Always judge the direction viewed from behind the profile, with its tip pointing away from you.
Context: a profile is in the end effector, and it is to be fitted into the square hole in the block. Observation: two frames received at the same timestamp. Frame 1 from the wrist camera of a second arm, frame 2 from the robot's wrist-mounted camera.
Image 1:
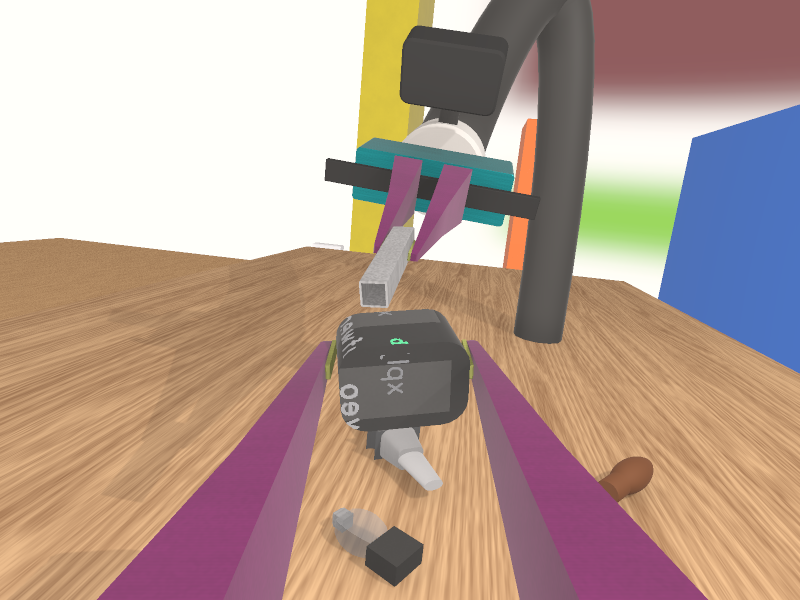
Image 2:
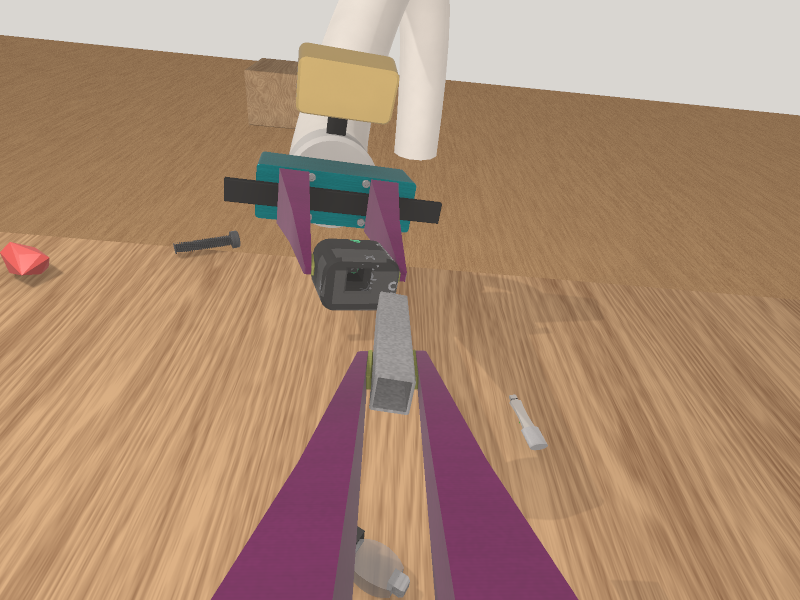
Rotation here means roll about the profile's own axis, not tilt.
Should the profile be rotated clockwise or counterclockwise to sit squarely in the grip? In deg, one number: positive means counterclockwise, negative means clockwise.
10.4
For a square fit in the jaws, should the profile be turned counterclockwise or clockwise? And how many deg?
Counterclockwise, 10.4 degrees
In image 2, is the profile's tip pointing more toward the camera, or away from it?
Away
